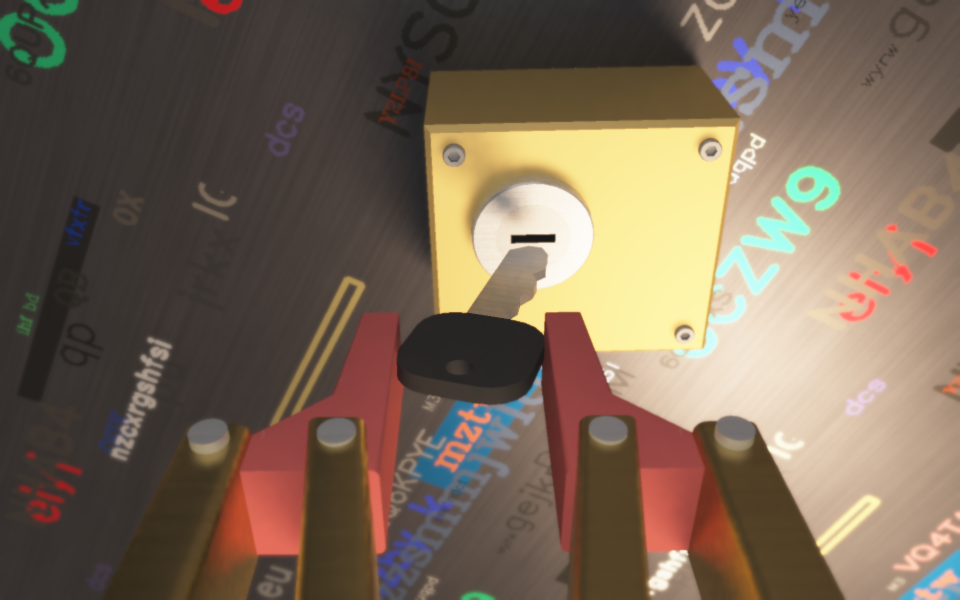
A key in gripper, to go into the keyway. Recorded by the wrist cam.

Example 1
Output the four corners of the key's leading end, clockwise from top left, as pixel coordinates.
(528, 245), (542, 247), (541, 256), (528, 254)
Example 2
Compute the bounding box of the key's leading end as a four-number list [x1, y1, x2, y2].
[528, 245, 542, 256]
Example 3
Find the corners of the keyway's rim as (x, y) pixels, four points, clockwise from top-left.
(510, 234), (555, 233), (555, 242), (510, 243)
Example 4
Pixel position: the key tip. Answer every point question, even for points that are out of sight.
(535, 250)
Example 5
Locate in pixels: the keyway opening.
(533, 238)
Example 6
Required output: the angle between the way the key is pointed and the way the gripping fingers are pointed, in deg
18°
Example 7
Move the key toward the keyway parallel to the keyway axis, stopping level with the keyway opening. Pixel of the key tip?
(533, 235)
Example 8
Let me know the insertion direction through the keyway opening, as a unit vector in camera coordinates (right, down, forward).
[-0.01, -0.54, 0.84]
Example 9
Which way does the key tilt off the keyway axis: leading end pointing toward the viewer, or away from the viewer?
away
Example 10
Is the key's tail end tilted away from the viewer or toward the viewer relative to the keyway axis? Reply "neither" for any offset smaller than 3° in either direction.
toward
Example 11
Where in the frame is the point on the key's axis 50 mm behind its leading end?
(452, 386)
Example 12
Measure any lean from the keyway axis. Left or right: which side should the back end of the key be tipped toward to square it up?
Right
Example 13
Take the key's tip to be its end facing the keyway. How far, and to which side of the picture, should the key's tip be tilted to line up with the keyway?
16° to the left
